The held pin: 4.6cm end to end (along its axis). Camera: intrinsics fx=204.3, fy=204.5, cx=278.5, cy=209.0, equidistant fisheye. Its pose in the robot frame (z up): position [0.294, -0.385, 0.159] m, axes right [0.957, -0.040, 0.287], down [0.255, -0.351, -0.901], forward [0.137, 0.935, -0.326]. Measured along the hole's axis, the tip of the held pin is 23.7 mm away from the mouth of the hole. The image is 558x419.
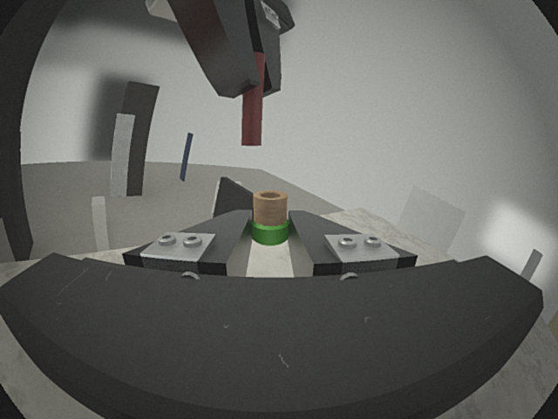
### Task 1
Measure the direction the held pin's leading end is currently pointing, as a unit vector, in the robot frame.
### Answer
[0.25, 0.02, -0.97]

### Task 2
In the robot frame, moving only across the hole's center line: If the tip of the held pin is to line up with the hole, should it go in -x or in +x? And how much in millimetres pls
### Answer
+x, 9 mm

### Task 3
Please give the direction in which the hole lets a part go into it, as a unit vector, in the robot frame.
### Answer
[0.26, 0.00, -0.97]

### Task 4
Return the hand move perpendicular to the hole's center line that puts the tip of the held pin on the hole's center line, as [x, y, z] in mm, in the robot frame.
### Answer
[9.4, -3.5, 2.5]

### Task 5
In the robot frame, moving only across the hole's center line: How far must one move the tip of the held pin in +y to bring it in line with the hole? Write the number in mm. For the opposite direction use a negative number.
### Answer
-4

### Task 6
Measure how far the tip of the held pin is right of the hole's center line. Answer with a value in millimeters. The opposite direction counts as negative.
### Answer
-10

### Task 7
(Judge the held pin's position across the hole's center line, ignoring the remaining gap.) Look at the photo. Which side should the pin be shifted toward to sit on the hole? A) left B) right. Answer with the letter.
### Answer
B

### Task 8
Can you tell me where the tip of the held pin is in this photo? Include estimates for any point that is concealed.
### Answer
(251, 145)

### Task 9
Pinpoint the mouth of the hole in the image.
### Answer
(270, 194)

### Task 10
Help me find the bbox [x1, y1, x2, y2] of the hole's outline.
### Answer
[260, 191, 280, 197]

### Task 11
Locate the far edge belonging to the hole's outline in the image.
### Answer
(270, 191)

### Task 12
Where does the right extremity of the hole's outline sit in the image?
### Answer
(280, 194)

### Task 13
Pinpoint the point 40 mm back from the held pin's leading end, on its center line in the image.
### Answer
(254, 65)

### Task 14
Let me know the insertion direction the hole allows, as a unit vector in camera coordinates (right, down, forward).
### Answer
[-0.03, 0.94, 0.35]

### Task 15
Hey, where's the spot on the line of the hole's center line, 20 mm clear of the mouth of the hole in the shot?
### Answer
(271, 153)

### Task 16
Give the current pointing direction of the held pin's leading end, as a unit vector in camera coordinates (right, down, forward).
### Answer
[-0.04, 0.93, 0.37]

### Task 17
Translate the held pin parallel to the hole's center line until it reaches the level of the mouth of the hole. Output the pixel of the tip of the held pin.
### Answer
(251, 192)
